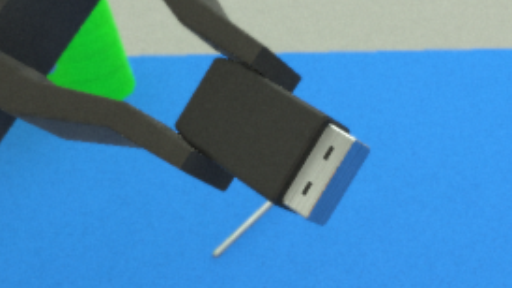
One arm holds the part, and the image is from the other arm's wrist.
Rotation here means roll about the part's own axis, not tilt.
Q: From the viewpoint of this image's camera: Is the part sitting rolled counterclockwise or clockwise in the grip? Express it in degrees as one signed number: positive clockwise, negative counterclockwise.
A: -4
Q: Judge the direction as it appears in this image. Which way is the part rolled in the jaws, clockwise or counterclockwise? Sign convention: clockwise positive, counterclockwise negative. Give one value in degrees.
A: -4
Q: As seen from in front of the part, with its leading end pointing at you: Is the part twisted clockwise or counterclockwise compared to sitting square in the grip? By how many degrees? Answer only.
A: 4° counterclockwise
